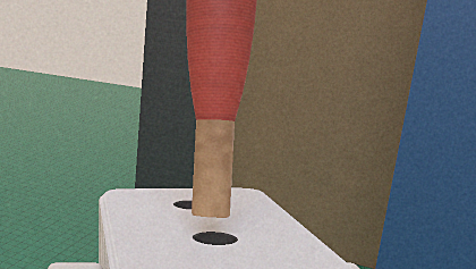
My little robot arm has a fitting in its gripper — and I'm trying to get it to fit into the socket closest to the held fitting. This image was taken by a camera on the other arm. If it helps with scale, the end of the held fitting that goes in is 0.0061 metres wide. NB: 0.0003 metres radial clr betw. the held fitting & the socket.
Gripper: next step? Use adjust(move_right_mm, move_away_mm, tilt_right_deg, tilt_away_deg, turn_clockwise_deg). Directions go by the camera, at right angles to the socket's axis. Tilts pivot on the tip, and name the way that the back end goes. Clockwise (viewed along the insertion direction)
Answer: adjust(0.8, -1.0, -1, -11, 0)
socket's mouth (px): [214, 238]
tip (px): [210, 216]
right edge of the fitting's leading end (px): [229, 217]
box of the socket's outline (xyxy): [193, 232, 236, 244]
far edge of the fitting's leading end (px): [210, 214]
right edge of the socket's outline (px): [236, 239]
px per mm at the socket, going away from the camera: 1.8
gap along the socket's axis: 3 mm
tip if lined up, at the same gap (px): [215, 217]
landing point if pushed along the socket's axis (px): [209, 236]
